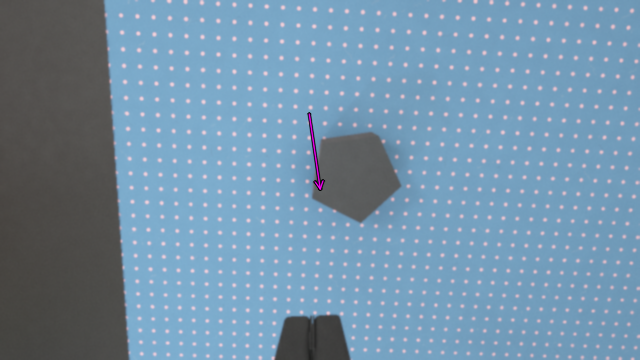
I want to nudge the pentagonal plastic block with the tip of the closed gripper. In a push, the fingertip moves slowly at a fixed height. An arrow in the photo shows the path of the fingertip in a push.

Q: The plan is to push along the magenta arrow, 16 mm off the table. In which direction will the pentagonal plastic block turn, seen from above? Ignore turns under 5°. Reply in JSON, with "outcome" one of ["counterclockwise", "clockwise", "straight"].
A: {"outcome": "counterclockwise"}
